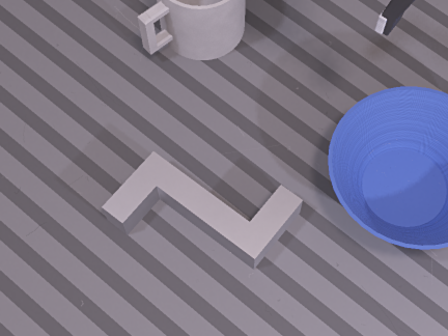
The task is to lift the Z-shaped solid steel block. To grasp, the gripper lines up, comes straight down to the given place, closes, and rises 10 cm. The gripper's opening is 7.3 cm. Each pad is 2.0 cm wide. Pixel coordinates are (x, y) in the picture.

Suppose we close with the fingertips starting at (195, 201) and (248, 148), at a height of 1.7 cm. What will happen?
A finger hits the Z-shaped solid steel block on the way in.
